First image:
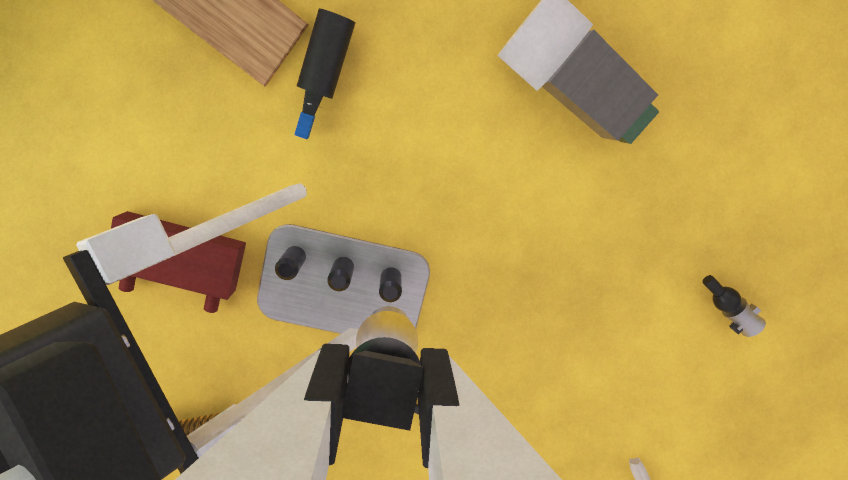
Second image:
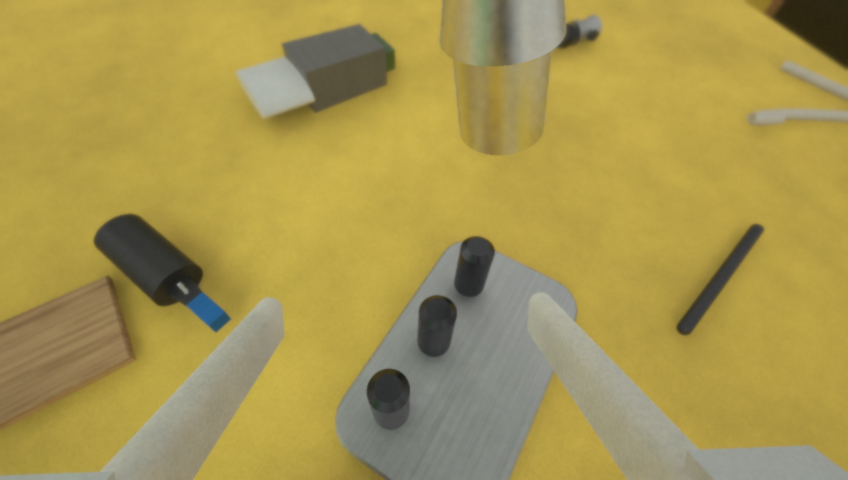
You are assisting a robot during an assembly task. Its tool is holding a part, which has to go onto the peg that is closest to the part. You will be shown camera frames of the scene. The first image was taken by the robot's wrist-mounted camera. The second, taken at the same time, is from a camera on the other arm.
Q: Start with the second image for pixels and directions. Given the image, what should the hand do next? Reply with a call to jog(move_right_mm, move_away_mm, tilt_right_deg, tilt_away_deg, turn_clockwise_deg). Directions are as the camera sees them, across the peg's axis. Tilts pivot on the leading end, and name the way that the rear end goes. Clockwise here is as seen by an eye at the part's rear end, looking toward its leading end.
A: jog(1.6, -0.1, 11, 0, 0)
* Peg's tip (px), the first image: [390, 293]
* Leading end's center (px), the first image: [388, 328]
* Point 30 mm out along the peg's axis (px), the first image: [389, 316]
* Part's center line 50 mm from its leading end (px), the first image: [384, 364]
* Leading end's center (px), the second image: [501, 128]
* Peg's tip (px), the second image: [478, 246]
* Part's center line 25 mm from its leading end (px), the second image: [501, 11]
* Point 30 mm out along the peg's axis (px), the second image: [495, 180]
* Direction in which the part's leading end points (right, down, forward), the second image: [0.15, 0.61, 0.78]
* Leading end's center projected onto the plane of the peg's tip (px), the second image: [473, 245]
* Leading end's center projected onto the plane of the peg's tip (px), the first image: [390, 289]
